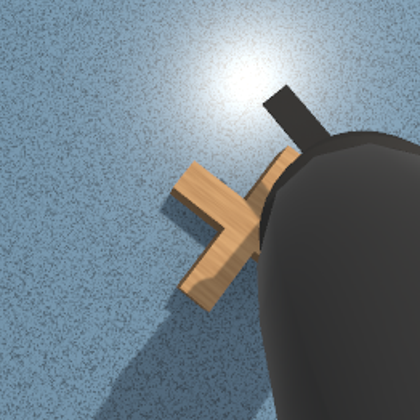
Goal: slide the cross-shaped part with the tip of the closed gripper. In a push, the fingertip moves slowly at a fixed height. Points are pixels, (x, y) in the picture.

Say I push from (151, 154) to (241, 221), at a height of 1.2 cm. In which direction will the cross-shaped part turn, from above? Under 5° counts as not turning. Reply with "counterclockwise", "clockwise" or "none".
none
